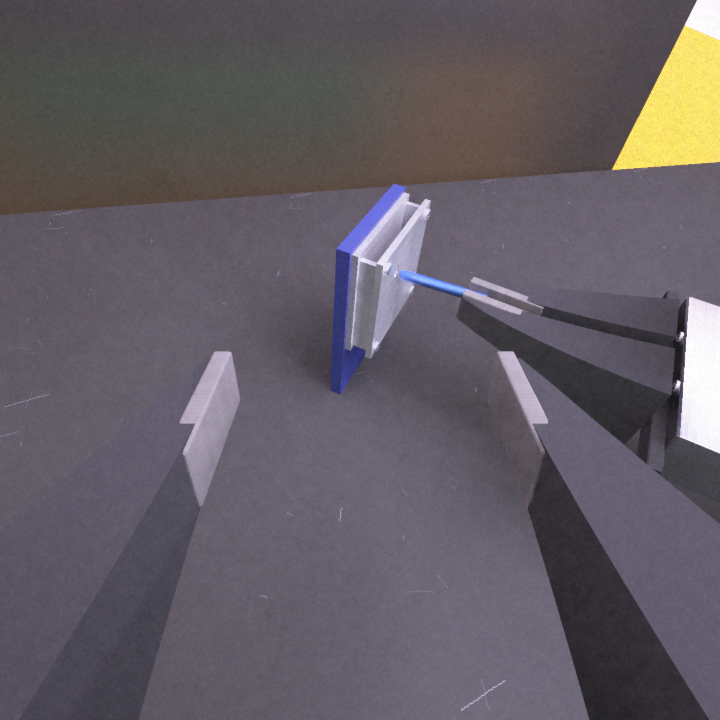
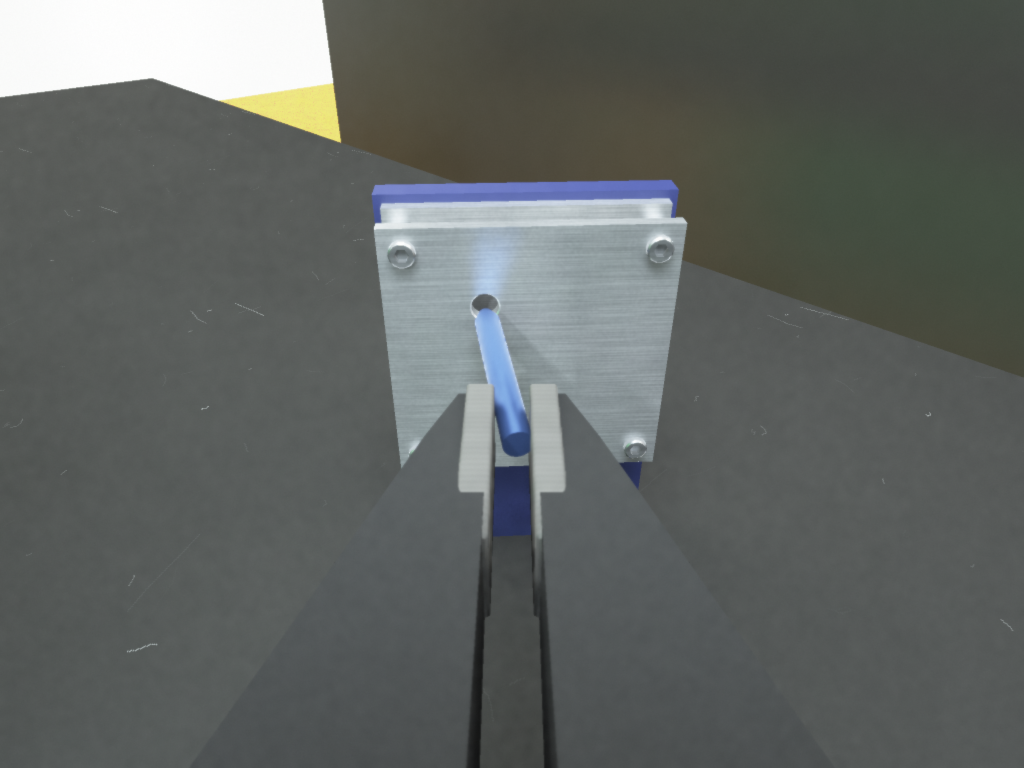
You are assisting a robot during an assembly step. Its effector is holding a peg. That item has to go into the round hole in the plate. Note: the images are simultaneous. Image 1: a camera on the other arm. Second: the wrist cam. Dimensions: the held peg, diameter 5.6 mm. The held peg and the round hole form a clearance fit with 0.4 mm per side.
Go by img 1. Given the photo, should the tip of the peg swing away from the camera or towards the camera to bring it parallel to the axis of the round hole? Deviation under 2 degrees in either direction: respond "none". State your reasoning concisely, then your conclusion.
If it were straight, the peg would be seen about 78° from end-on
It's seen about 83° from end-on
Its rear end leans 83 - 78 = 5° away from the camera, so its tip points towards the camera
=> Away
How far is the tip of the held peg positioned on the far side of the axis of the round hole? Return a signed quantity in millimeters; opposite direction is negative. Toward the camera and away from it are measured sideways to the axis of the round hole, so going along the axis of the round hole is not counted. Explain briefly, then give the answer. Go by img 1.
Img 1: tip at [399, 273], round hole at [396, 271]
Img 2: tip at [485, 314], round hole at [485, 307]
Let g be the gap along the axis, d the offset away from img 1's camera, and s the offset downward in img 1
s ≈ 0.7 mm
In img 1 it looks 2.1 mm out along the axis: 0.98 g + 0.22 d = 2.1
In img 2 it looks 0.0 mm across the axis (right is positive): 0.76 d - 0.65 s = 0.0
Solving: g = 2.0 mm, d = 0.6 mm
=> 0.6
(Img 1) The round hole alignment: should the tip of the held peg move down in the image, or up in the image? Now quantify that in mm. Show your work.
Tip at [399, 273], round hole at [396, 271]
Gap along the axis ≈ 2.0 mm
Pushed straight in, it lands at [396, 272]
Its miss has a component of 1.3 px down in the image
Scale that way ≈ 1.91 px/mm
Offset = 1.3 / 1.91 = 0.7 mm
=> 0.7 mm up
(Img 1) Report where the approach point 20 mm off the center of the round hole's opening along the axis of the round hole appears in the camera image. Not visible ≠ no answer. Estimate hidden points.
[431, 283]
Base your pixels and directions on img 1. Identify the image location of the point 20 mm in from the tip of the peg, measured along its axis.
[436, 284]
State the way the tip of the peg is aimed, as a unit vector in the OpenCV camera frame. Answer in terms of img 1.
[-0.94, -0.31, 0.15]
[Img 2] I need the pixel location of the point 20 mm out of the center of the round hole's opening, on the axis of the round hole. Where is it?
[487, 351]
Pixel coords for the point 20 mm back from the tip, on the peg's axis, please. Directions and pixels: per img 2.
[497, 361]
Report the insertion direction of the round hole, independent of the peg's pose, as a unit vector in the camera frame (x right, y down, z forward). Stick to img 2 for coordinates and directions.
[-0.05, -0.55, 0.83]
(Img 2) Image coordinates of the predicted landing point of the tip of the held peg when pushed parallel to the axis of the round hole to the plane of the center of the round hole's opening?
[485, 310]
